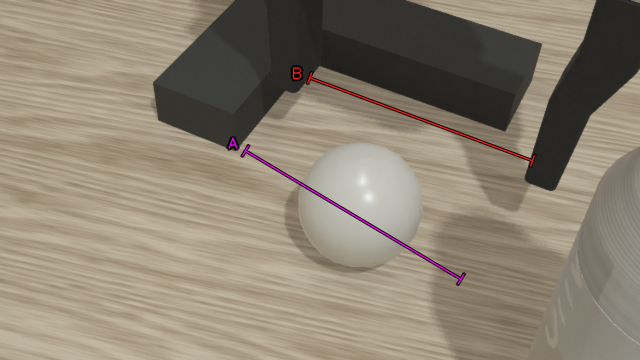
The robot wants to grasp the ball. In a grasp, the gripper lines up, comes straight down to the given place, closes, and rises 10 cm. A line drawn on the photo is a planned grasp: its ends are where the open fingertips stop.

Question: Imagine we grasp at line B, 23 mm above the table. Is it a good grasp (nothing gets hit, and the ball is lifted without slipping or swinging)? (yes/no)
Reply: no
